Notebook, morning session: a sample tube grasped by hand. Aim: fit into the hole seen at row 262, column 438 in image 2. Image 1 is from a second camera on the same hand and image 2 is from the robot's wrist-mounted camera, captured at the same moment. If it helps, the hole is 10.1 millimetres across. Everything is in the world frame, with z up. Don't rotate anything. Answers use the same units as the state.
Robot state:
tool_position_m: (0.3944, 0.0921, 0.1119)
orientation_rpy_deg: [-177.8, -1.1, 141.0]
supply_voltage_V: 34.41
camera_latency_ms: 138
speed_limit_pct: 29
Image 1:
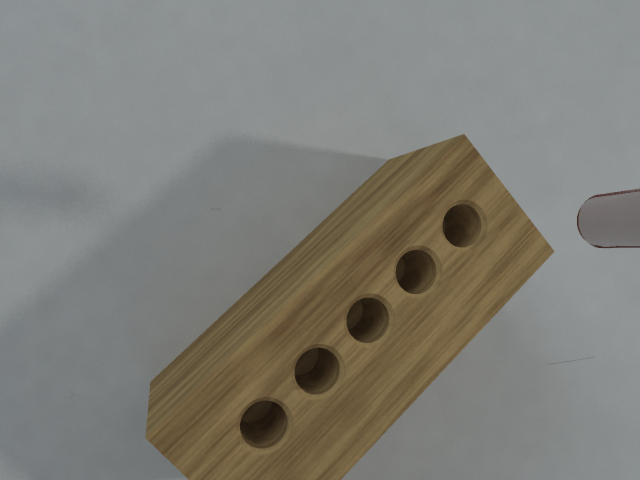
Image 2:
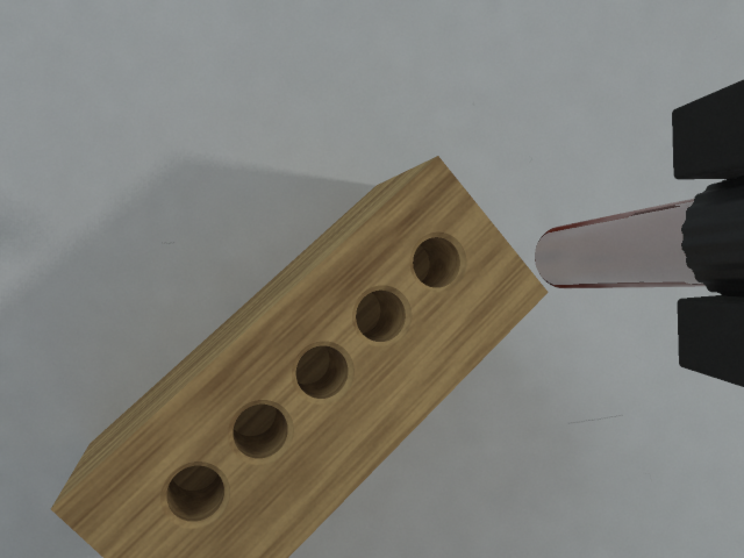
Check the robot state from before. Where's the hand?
(0.3944, 0.0921, 0.1119)
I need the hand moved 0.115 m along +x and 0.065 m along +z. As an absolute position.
(0.5094, 0.0921, 0.1769)
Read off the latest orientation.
[-177.8, -1.1, 141.0]
